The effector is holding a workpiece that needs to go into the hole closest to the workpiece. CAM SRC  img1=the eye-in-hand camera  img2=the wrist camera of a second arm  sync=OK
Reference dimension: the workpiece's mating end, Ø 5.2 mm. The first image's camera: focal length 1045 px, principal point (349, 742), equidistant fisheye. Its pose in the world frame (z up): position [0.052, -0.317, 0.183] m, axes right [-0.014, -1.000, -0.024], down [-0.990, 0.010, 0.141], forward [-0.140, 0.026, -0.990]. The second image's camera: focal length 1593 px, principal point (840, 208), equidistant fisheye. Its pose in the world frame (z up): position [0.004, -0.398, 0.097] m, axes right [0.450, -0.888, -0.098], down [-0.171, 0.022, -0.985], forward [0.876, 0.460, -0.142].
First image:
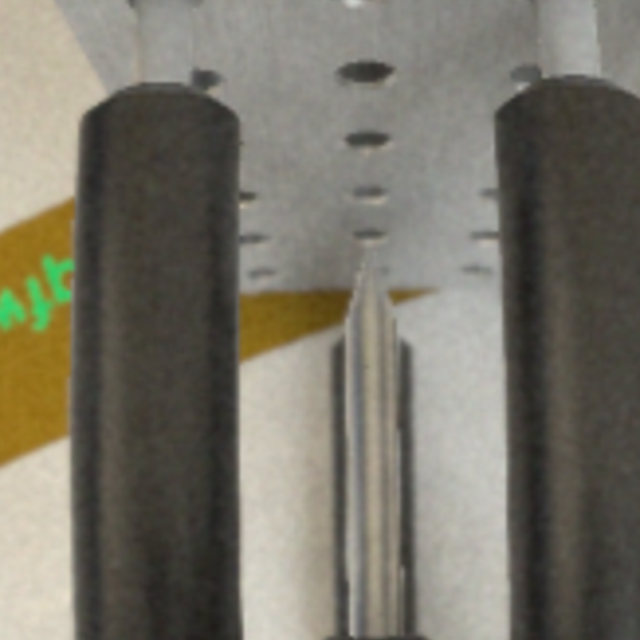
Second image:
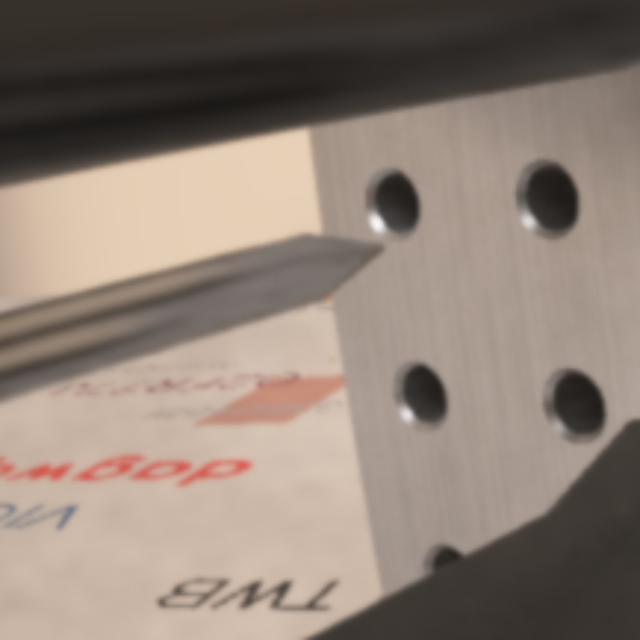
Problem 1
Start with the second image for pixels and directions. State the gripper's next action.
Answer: It's lined up and straight, so push it straight in.
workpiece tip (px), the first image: (369, 250)
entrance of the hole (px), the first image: (366, 76)
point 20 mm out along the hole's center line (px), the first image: (369, 247)
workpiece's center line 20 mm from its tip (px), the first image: (373, 444)
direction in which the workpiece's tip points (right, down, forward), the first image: [-0.01, -0.99, -0.14]
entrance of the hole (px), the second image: (547, 199)
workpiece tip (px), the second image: (381, 247)
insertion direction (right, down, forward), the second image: [0.45, -0.17, 0.88]
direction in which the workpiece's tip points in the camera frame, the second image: [0.45, -0.17, 0.88]
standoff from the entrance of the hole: 20.3 mm
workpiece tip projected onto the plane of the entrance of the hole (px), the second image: (547, 200)
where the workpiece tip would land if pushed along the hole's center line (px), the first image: (366, 76)
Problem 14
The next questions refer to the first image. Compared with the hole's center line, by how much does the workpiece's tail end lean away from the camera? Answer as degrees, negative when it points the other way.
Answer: 0
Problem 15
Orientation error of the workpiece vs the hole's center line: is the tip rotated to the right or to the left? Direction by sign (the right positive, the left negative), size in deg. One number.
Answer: 0
